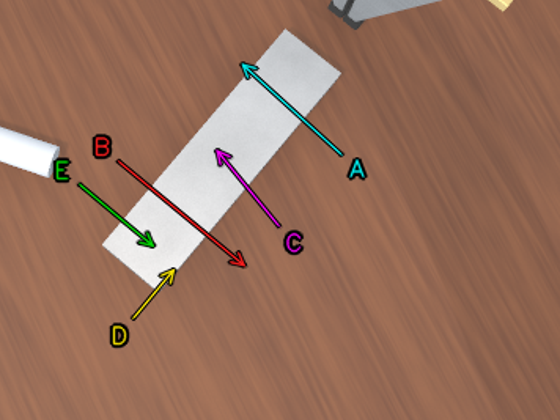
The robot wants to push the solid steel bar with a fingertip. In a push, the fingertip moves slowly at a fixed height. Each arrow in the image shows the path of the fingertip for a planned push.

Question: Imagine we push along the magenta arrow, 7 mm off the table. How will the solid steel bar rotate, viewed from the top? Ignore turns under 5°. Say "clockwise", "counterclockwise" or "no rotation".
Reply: no rotation

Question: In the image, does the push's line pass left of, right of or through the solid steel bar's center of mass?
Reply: Through it

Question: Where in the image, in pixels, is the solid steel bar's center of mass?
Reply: (222, 160)

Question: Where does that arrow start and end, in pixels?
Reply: From (278, 226) to (217, 151)
